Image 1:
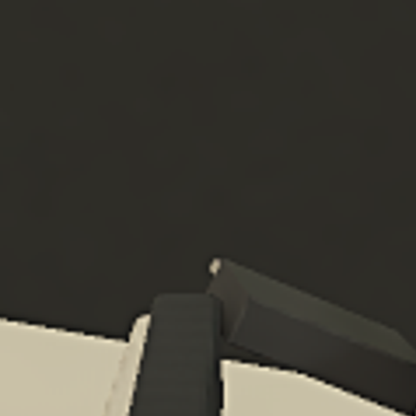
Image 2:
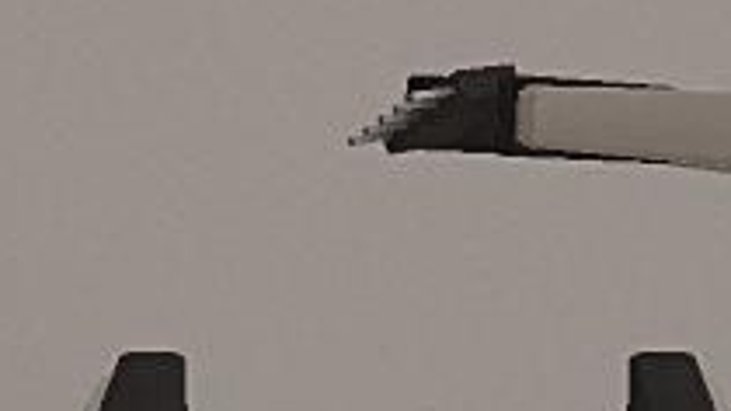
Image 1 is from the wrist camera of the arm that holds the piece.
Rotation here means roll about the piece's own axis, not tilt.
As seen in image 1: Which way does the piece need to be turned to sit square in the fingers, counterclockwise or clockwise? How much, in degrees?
Counterclockwise, 26°
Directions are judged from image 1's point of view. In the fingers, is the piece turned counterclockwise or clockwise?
Clockwise
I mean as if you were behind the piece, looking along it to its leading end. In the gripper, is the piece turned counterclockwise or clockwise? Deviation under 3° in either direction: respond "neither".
Clockwise
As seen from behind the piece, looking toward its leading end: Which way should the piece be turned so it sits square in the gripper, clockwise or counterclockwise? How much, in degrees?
Counterclockwise, 26°
